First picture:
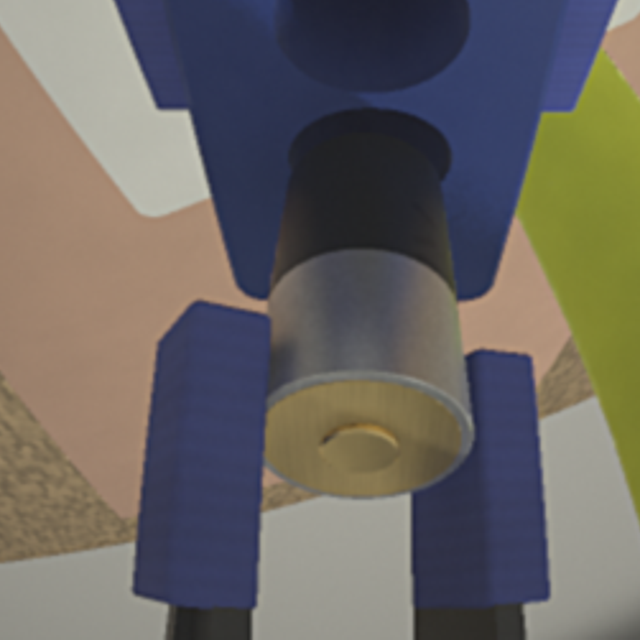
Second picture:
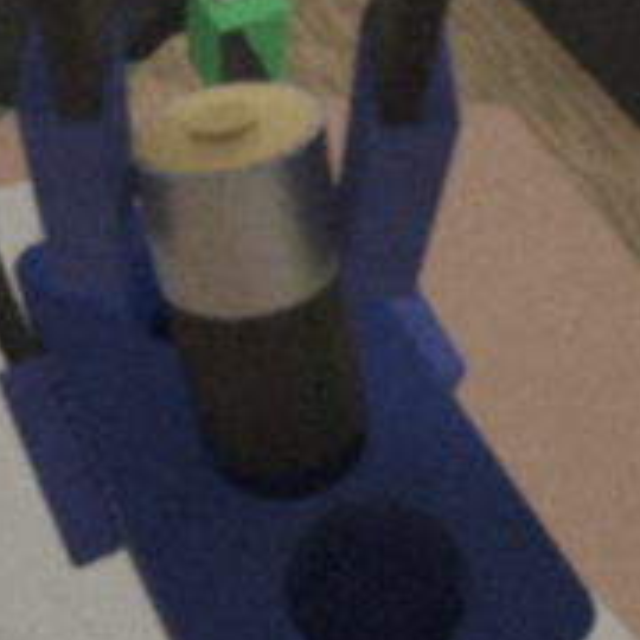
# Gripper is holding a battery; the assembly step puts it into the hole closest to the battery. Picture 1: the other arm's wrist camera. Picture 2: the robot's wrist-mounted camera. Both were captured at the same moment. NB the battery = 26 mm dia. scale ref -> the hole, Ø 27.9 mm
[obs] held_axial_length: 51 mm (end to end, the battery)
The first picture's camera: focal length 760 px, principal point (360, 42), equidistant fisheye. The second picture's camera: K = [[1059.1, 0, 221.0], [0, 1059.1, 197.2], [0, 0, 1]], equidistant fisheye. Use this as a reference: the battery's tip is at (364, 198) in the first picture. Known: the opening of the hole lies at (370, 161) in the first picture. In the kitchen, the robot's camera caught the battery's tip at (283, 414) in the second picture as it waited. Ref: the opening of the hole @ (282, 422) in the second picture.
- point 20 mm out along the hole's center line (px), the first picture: (370, 264)
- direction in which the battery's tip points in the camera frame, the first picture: [0.02, -0.40, 0.91]
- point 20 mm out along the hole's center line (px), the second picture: (283, 353)
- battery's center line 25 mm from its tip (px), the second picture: (256, 284)
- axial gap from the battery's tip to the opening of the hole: 0.6 cm
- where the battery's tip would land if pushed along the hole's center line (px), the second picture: (282, 434)
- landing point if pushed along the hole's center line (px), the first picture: (364, 168)
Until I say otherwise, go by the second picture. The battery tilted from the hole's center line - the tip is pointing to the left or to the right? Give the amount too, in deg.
9.3° right
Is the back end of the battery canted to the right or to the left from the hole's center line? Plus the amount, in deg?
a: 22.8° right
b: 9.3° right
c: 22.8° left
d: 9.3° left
d
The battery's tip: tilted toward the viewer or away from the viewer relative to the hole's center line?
toward
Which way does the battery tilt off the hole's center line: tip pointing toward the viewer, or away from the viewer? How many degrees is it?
17.3° toward
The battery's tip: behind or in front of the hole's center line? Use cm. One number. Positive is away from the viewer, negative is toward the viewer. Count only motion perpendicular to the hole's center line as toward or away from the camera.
-0.2
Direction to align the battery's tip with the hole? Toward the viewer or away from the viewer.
away
